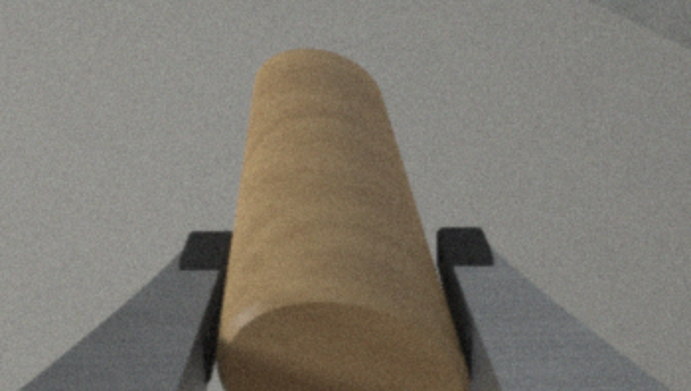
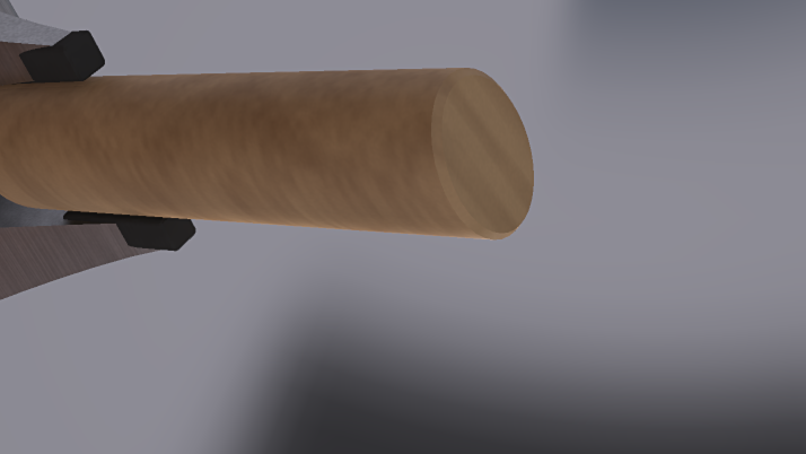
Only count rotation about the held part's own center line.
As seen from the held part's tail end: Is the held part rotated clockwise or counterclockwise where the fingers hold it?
clockwise
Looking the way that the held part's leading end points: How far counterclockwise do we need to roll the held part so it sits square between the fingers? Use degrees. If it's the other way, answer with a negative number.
20
